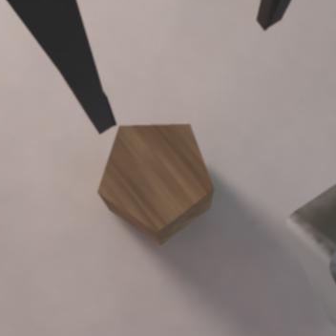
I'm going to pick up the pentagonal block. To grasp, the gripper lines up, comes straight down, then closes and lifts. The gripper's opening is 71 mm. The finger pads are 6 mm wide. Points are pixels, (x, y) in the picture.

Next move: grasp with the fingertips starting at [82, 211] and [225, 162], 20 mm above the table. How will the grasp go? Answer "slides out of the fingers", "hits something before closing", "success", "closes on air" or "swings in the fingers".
success
